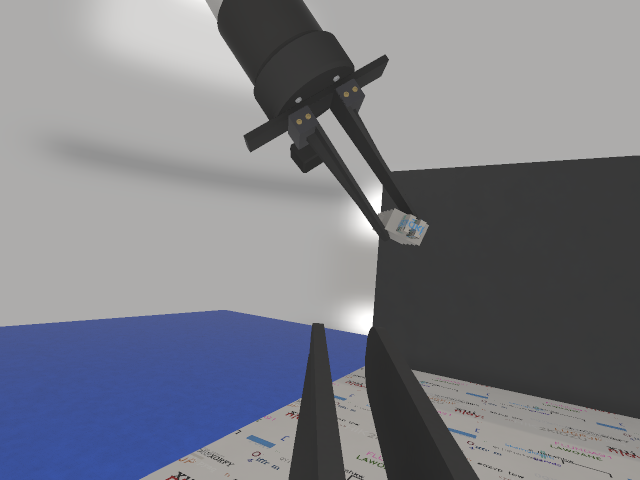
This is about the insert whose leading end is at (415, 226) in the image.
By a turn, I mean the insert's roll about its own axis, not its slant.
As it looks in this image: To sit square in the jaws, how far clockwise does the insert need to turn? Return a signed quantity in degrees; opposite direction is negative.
32.0
